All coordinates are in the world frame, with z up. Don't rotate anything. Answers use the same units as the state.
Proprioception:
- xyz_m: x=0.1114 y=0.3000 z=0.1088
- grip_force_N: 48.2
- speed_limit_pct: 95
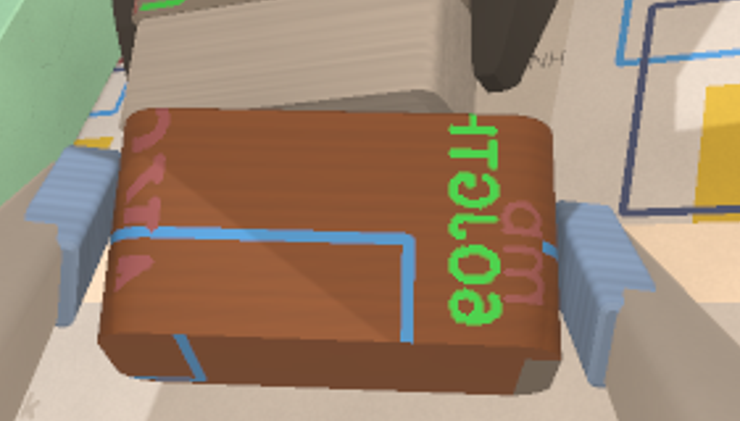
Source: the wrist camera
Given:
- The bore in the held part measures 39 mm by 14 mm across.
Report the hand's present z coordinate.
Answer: 0.1088 m
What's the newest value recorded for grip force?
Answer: 48.2 N
